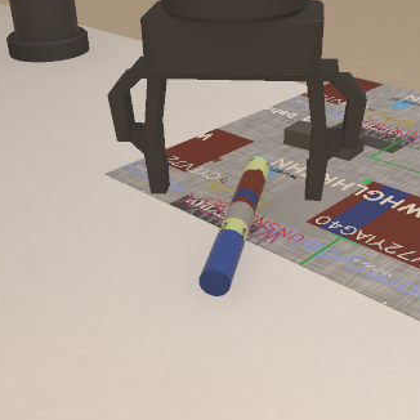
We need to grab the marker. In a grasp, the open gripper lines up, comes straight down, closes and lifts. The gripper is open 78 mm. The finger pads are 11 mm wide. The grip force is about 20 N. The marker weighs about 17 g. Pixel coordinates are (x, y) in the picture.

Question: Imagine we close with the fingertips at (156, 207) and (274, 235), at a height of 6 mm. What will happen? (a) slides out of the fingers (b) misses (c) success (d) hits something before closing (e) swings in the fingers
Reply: c
